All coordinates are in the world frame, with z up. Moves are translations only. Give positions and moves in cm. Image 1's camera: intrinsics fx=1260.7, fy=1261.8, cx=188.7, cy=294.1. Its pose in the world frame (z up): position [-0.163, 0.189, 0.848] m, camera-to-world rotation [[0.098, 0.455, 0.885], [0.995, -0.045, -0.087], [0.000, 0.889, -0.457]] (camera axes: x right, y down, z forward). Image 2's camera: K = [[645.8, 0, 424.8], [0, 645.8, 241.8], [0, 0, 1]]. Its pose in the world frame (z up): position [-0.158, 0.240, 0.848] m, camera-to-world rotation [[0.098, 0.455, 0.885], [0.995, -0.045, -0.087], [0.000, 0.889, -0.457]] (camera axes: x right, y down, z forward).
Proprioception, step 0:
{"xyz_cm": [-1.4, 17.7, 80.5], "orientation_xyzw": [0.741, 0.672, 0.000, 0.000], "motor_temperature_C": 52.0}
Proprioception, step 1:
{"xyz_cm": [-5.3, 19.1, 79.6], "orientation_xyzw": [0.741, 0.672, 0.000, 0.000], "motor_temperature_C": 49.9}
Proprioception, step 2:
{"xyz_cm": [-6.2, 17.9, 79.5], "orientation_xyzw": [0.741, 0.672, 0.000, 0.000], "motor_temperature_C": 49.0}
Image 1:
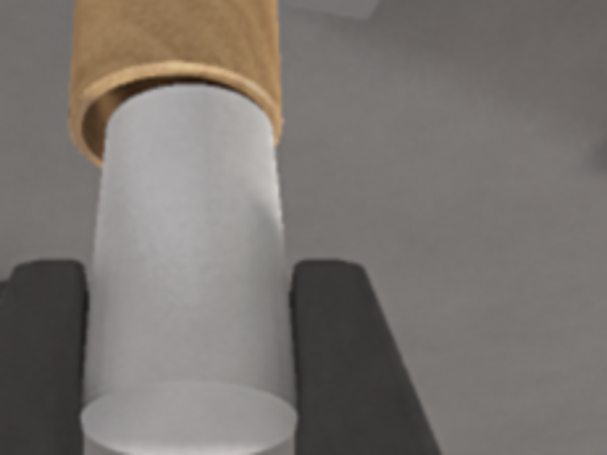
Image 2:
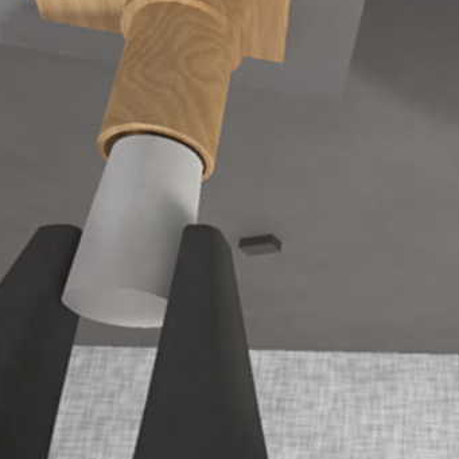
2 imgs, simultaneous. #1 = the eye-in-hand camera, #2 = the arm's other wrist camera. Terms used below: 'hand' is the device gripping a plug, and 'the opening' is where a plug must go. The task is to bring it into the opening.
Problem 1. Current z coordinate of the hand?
79.5

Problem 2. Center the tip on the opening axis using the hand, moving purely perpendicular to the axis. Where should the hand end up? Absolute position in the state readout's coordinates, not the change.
[-6.0, 17.7, 79.5]

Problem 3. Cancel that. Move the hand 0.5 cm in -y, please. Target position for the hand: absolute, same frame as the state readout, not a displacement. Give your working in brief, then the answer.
Now at [-6.2, 17.9, 79.5]
Move by [0.0, -0.5, 0.0]
x: -6.2 + 0.0 = -6.2
y: 17.9 - 0.5 = 17.4
z: 79.5 + 0.0 = 79.5
Answer: [-6.2, 17.4, 79.5]
